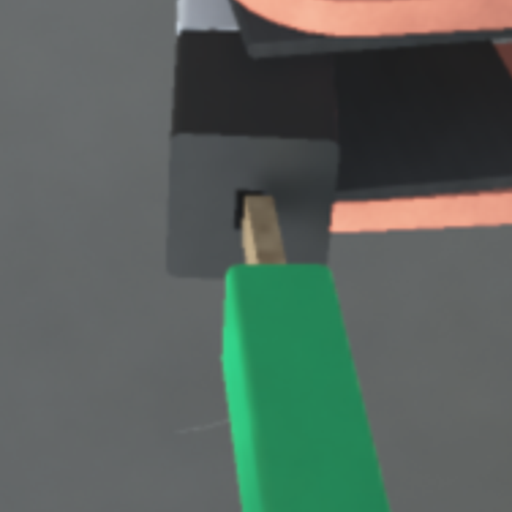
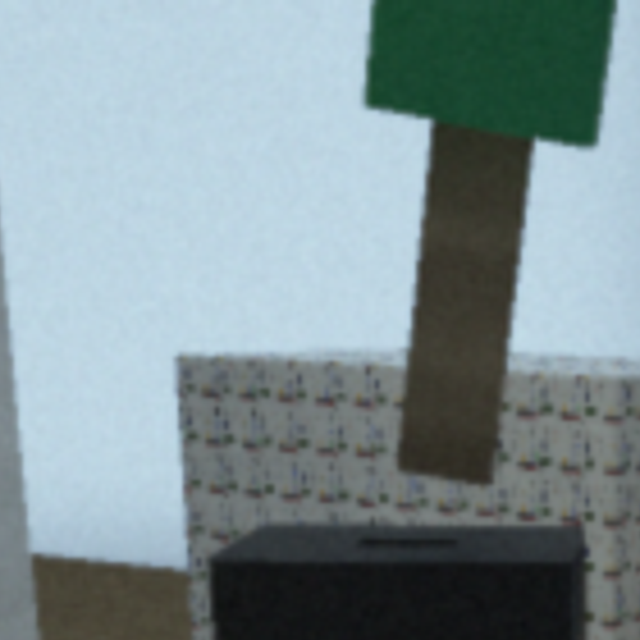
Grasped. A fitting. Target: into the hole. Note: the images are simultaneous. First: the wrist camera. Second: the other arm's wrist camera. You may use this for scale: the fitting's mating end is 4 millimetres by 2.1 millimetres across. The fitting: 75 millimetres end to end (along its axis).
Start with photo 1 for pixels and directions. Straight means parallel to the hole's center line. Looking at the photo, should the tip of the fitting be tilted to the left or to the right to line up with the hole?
To the right.
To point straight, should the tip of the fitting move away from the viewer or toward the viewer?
toward
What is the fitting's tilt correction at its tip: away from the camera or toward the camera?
The tip needs 9° toward the camera.
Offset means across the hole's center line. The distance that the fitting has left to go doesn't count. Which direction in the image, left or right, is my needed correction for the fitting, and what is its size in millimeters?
Left, 1 mm
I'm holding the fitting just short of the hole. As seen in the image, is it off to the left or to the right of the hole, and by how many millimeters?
To the right, 1 mm
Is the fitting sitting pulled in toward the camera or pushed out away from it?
Pulled in toward the camera, 2 mm.
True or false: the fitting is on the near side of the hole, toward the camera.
True
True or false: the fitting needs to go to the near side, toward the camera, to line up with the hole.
False
